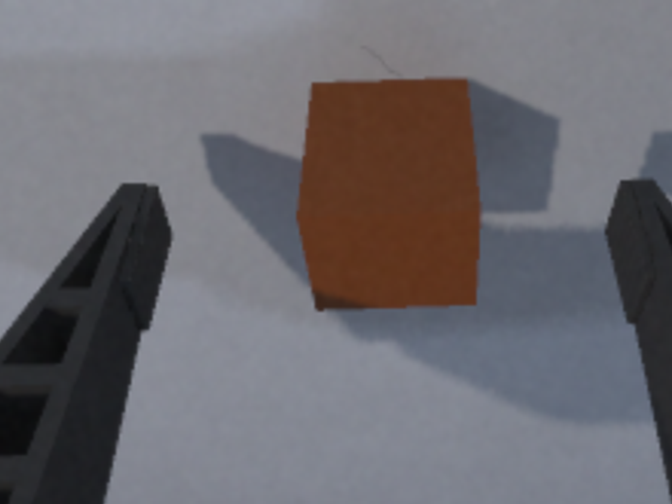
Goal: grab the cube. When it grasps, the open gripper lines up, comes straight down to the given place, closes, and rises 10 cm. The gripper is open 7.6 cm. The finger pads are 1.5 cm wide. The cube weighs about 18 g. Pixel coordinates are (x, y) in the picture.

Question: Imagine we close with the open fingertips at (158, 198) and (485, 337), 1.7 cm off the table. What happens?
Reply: A finger catches its edge, and pushes it aside.
